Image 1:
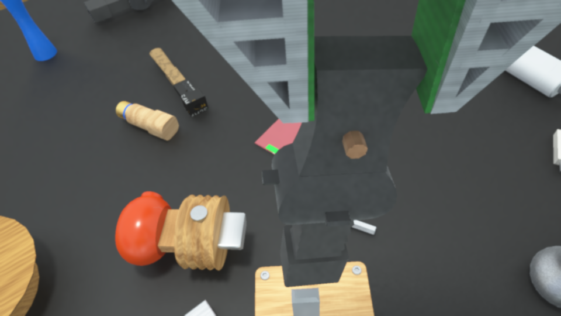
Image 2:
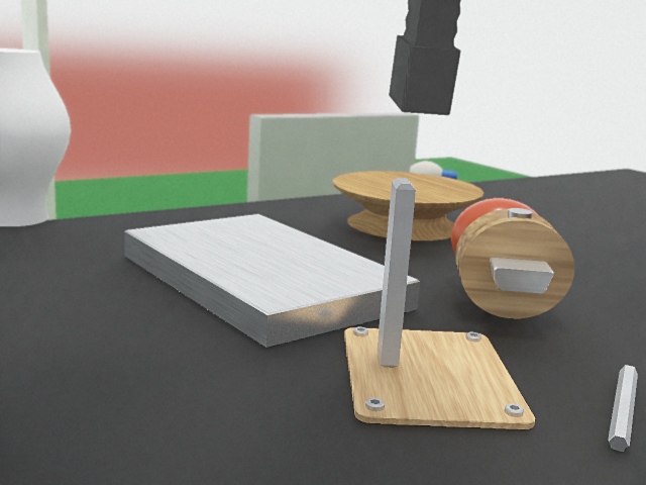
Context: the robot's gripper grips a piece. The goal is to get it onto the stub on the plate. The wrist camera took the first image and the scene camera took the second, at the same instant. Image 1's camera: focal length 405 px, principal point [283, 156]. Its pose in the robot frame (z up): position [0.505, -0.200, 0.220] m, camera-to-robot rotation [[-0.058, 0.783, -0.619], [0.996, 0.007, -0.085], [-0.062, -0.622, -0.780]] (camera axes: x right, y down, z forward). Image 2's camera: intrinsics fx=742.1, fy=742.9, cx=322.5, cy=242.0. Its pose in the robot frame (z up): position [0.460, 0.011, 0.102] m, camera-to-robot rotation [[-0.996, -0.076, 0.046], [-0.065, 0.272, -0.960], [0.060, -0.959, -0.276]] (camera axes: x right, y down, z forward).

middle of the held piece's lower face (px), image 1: [309, 266]
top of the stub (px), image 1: [305, 294]
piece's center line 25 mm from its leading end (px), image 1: [318, 230]
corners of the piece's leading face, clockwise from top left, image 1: [279, 250], [331, 246], [339, 282], [284, 287]
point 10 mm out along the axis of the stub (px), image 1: [304, 284]
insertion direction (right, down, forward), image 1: [0.06, 0.62, 0.78]
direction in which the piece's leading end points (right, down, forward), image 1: [-0.07, 0.65, 0.75]
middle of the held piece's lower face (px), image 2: [418, 105]
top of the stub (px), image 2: [403, 181]
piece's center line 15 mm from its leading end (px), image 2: [426, 51]
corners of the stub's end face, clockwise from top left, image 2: [397, 178], [406, 178], [410, 184], [400, 183]
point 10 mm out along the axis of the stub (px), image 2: [407, 147]
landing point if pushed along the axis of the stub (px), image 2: [410, 182]
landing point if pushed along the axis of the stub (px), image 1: [309, 289]
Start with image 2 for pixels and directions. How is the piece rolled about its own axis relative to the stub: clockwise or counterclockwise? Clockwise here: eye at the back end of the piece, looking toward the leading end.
counterclockwise
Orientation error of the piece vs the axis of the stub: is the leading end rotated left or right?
left
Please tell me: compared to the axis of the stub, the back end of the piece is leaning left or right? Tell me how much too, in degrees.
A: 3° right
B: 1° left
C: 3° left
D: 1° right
A
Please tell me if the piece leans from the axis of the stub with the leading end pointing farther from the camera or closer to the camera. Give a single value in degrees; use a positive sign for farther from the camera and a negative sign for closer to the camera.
7
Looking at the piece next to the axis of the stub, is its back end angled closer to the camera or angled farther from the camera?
closer
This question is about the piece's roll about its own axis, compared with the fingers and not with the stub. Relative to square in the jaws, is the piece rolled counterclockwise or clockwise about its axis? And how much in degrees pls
5° counterclockwise
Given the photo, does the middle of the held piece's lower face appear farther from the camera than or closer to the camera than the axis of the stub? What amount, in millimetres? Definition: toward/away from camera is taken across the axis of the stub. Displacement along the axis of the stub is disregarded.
2 mm closer
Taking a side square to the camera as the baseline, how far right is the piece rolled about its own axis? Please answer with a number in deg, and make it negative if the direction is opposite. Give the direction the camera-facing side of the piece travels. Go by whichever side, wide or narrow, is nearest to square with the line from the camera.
15
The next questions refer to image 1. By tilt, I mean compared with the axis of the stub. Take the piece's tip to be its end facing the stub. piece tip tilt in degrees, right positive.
-8
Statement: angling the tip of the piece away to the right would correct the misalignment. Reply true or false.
true
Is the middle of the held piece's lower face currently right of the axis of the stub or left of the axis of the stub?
right
